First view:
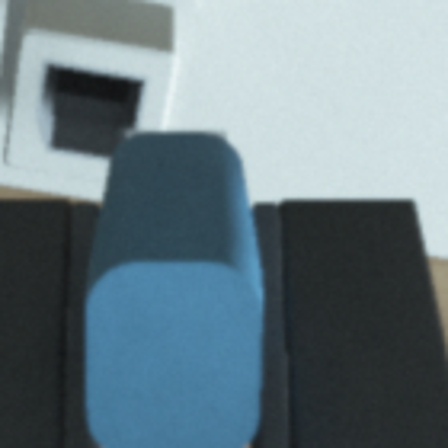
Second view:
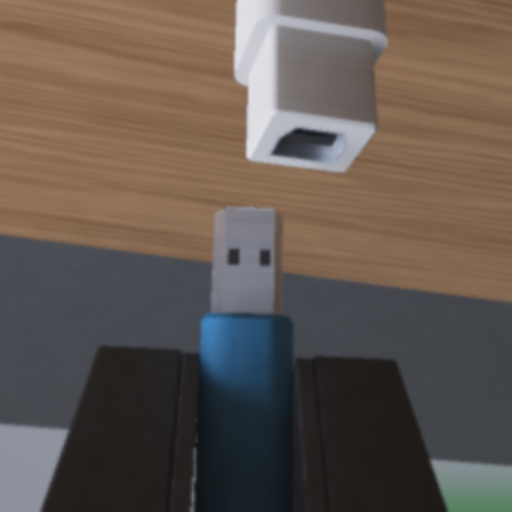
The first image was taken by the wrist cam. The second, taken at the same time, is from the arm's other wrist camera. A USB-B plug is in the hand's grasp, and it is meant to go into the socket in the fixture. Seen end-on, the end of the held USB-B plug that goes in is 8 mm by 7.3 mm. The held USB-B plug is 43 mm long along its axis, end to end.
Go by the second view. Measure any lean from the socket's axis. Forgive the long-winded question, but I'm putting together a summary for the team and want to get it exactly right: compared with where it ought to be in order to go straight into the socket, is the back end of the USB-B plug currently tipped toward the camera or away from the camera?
Away

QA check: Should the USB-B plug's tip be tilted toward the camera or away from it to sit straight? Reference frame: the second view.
The tip should be tilted 10.4° away from the camera.

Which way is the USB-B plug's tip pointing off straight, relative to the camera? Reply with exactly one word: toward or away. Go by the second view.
toward

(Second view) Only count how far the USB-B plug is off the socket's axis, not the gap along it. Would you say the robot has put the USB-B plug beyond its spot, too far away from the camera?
No

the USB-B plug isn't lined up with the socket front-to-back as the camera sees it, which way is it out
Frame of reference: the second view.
forward, toward the camera

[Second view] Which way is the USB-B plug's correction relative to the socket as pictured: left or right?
Right
